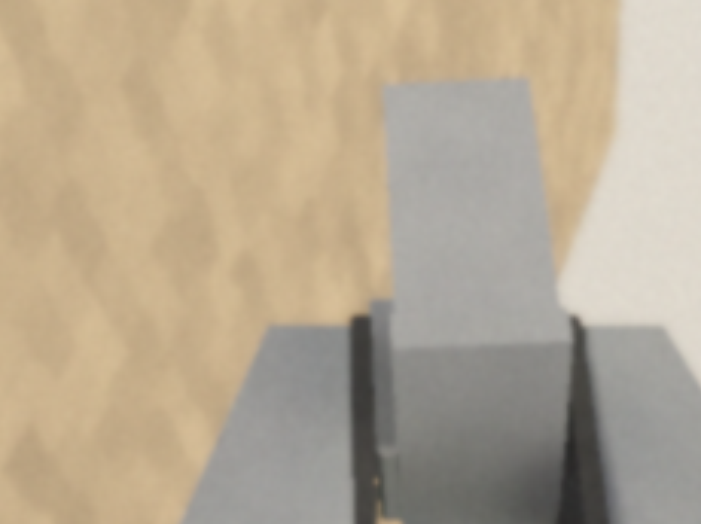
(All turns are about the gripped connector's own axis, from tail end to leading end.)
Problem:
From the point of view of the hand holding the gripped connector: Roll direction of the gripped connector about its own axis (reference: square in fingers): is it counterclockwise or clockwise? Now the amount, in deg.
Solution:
3.6° counterclockwise

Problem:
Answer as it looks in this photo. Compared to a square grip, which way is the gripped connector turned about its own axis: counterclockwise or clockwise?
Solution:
counterclockwise

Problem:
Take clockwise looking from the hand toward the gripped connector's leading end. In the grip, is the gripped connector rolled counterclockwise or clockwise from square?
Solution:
counterclockwise

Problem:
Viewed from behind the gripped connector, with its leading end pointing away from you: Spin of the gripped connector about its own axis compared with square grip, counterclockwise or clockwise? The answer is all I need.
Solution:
counterclockwise
